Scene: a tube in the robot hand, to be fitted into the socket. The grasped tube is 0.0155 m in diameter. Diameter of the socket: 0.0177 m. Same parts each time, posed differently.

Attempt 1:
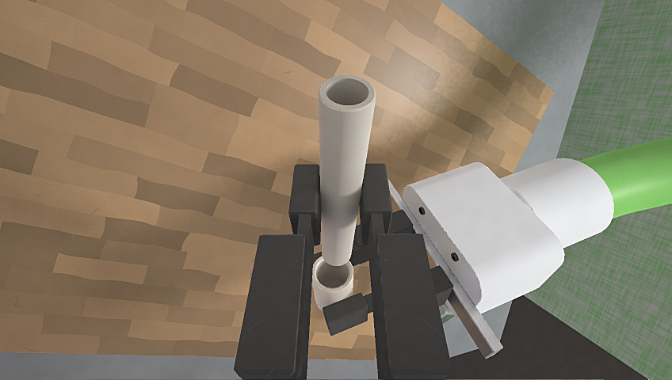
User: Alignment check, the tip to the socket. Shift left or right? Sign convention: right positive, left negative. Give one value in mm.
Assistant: -2.7
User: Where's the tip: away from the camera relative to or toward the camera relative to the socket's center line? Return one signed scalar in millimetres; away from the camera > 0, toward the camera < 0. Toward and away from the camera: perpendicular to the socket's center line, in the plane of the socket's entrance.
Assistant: 5.4
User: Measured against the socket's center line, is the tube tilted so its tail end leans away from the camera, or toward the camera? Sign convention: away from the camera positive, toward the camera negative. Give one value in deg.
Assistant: -6
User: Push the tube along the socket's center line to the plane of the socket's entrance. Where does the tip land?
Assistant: (336, 262)
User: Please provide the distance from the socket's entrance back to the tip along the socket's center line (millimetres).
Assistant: 11.0 mm

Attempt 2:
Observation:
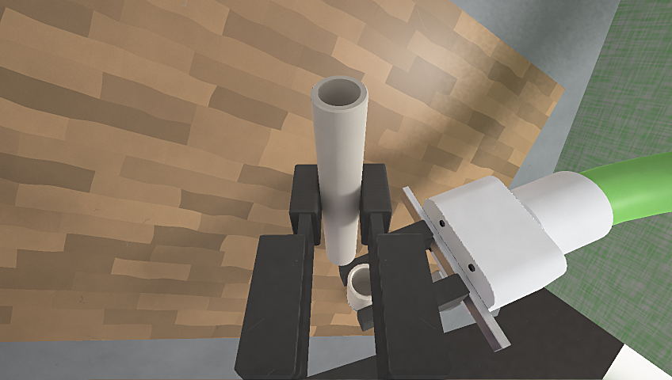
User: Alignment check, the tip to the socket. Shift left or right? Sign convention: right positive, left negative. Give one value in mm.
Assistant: 15.4
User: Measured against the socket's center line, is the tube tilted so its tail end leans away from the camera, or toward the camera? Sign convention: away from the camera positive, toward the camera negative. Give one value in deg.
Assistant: 0
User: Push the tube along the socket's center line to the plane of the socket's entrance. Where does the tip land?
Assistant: (341, 278)
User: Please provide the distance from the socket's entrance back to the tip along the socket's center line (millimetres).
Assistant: 40.1 mm

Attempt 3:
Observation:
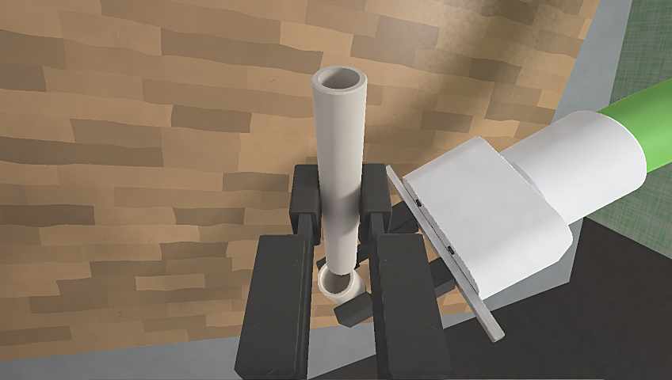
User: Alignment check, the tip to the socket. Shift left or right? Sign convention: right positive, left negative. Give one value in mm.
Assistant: -11.3
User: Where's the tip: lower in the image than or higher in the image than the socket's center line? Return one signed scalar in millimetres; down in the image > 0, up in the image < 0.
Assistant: -0.5
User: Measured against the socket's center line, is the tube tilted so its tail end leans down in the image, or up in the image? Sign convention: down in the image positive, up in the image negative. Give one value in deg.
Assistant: -10
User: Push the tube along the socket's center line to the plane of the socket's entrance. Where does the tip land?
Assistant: (354, 275)
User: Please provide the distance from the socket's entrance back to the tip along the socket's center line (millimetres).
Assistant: 26.6 mm

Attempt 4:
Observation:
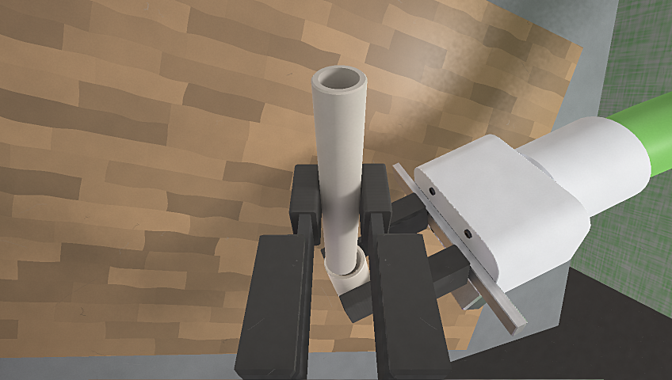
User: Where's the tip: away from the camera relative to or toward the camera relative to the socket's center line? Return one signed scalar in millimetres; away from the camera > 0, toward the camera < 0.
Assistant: -5.9
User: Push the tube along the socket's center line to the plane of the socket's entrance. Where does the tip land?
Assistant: (344, 270)
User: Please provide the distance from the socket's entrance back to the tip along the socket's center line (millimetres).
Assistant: 10.5 mm
